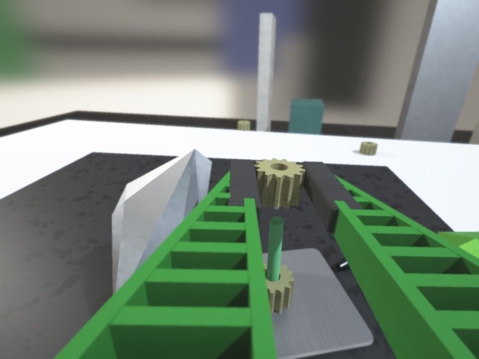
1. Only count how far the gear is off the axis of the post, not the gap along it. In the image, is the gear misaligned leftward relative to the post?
Yes
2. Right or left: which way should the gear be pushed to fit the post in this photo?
It should be pushed to the right.
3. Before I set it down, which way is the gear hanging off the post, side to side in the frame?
Left
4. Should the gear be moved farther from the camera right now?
No
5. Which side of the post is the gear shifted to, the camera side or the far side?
The far side, 1.8 mm.
